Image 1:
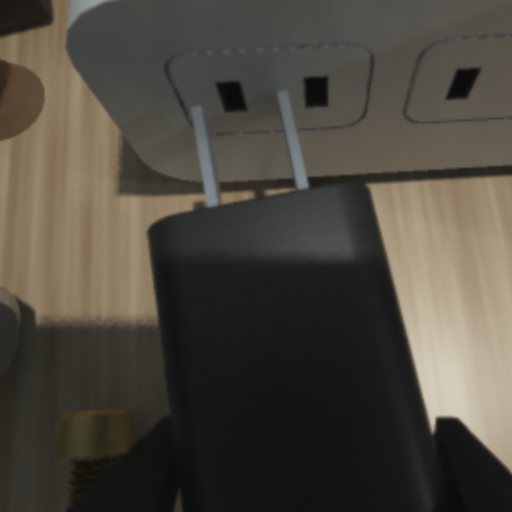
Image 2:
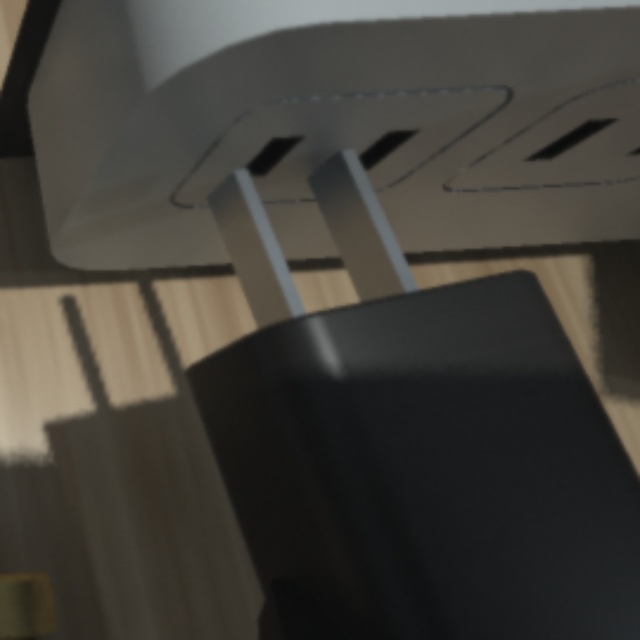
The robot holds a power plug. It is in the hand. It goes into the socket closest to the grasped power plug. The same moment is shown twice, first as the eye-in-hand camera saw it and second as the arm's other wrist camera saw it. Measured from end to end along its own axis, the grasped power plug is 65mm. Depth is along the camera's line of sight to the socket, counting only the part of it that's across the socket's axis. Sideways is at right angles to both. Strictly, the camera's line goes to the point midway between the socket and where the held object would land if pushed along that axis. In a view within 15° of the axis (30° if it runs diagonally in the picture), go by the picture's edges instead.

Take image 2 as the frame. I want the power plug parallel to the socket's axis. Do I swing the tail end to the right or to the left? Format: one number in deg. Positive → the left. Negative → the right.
+6
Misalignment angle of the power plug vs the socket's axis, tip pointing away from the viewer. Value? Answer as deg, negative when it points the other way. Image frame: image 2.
-6
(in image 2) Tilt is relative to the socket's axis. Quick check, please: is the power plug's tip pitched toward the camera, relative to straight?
Yes
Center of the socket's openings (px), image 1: x=274, y=95
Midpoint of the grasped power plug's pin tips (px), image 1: x=241, y=107
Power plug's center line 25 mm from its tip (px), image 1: x=272, y=264
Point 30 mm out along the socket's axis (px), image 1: x=282, y=290
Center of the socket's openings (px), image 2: x=323, y=154
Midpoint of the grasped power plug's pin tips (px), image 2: x=277, y=171
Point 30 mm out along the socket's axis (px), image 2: x=402, y=414
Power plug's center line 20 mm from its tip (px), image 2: x=346, y=335
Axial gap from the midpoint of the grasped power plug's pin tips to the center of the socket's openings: 1.2 mm
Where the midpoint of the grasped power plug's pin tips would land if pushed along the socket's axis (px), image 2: x=274, y=162
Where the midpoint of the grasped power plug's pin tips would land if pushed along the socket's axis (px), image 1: x=241, y=100
